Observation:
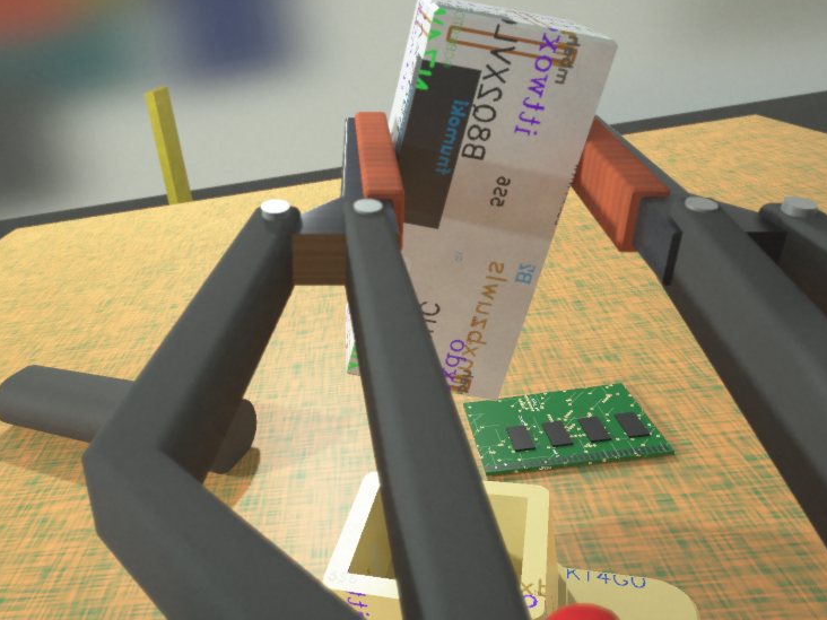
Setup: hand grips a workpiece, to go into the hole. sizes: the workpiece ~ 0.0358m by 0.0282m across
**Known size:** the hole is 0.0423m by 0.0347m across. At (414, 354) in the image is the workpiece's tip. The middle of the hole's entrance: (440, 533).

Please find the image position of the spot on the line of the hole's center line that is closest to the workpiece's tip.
(413, 358)

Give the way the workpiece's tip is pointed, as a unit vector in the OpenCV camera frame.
[-0.17, 0.92, 0.36]

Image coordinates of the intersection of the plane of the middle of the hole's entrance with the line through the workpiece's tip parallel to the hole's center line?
(441, 528)

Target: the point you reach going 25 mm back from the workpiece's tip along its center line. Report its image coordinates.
(439, 268)

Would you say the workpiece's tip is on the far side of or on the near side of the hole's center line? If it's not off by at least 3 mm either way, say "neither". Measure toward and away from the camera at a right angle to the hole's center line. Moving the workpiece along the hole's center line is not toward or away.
neither

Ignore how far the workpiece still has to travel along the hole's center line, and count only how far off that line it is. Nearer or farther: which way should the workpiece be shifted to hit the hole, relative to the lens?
Nearer

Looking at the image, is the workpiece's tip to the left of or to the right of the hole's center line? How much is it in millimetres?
0.5 mm right

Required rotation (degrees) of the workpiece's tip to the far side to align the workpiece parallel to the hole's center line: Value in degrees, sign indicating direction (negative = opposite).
-6.7

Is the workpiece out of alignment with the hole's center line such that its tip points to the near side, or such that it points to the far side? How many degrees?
6.7° to the far side

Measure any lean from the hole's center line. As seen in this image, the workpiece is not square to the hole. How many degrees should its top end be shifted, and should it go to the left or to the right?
20.8 degrees, to the left

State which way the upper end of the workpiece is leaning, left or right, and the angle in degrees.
Right, 20.8 degrees

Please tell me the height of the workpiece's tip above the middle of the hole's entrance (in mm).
51.4

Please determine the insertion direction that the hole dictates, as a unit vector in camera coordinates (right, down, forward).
[0.18, 0.96, 0.22]

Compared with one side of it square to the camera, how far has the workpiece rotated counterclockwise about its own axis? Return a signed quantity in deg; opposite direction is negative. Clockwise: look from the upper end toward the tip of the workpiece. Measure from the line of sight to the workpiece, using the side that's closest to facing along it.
14.3

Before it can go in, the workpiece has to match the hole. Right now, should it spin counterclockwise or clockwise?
clockwise

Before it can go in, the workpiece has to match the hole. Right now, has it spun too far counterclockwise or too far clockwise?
counterclockwise

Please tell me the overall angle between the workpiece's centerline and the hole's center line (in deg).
21.8
